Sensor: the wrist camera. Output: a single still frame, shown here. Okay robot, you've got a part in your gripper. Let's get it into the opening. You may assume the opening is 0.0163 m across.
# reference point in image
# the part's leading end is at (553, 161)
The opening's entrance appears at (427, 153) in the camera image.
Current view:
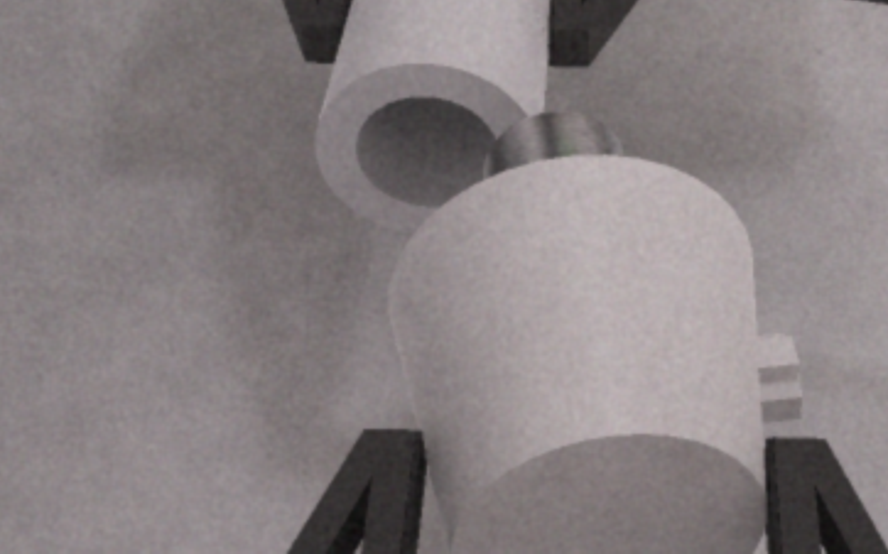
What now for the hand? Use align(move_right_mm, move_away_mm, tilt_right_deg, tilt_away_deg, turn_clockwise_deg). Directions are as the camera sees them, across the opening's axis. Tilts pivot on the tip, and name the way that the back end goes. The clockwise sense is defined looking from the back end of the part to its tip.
align(-14.0, 5.8, -9, -1, 0)
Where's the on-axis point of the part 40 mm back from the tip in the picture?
(604, 494)
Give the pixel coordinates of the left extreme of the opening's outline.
(355, 145)
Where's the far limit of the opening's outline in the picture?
(422, 206)
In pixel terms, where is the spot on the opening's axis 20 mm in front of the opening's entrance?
(403, 286)
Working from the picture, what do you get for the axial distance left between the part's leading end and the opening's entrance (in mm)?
5.6 mm
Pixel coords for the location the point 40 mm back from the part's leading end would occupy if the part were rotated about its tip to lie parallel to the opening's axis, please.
(532, 484)
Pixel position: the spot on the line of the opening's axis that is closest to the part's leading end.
(421, 187)
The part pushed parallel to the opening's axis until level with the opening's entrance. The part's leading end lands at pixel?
(555, 127)
